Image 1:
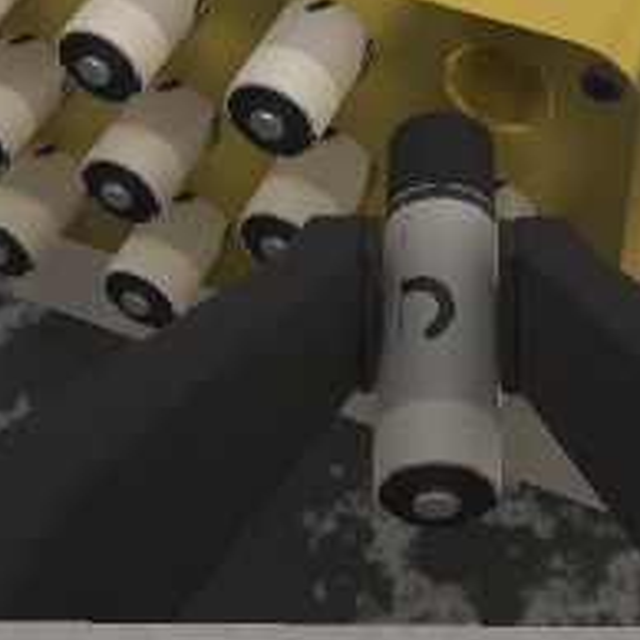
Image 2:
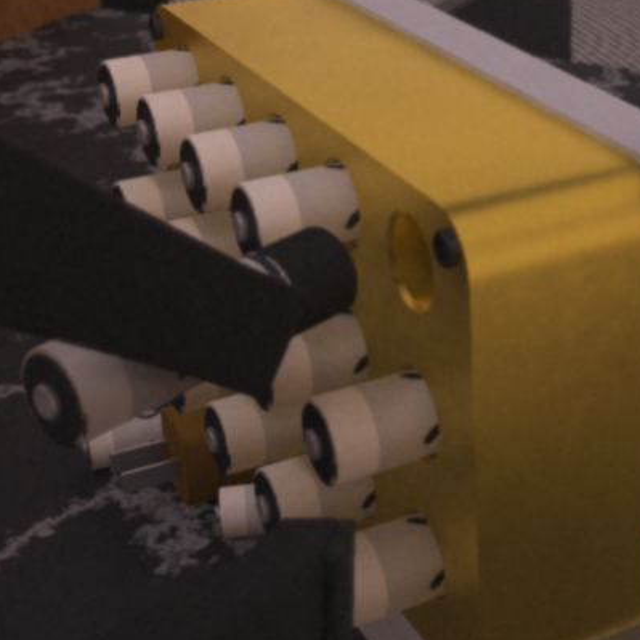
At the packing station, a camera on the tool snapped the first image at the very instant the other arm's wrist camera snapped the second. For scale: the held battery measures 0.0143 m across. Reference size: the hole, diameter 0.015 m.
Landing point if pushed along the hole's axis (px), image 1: [473, 81]
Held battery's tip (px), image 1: [441, 144]
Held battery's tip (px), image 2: [326, 268]
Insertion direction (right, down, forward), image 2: [0.87, -0.18, 0.47]
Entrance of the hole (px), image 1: [498, 90]
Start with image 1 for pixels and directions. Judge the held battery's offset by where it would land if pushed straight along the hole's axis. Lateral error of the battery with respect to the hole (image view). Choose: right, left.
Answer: Left
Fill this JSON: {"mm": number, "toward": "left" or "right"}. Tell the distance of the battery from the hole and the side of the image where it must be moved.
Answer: {"mm": 3.6, "toward": "right"}
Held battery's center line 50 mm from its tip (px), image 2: [51, 399]
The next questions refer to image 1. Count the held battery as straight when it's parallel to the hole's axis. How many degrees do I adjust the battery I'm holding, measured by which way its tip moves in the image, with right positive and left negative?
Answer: 20°
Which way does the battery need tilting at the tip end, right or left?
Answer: Right
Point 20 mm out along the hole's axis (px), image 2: [289, 290]
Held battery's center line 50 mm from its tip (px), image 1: [436, 497]
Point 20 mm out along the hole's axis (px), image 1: [446, 194]
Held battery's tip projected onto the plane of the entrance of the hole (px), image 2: [399, 251]
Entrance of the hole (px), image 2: [409, 261]
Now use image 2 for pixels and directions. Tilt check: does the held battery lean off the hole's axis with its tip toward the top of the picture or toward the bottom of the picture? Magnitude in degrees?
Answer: Up, 10°
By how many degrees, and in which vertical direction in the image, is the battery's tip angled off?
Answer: 10° up
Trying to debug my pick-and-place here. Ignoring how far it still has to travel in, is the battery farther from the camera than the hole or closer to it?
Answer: Farther
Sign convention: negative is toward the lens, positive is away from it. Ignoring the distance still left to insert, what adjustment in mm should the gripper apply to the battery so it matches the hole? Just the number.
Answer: -3.2
